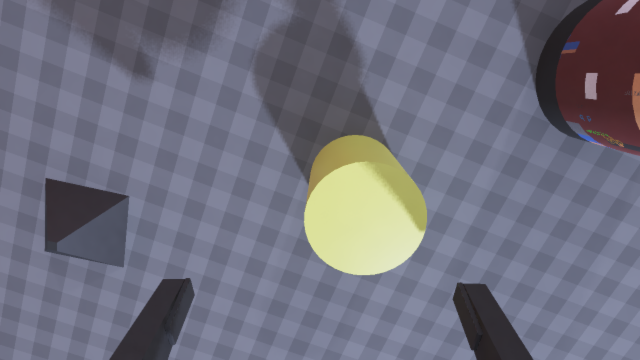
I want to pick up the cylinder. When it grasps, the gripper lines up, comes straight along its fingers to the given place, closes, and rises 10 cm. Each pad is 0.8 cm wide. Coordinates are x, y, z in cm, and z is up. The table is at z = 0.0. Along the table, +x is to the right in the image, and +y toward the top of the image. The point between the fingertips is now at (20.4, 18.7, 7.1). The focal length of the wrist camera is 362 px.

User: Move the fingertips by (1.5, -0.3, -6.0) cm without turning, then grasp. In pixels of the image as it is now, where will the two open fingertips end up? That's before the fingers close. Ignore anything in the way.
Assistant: (267, 221) and (442, 224)

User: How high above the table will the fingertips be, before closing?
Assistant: 1.1 cm

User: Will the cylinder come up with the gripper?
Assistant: No
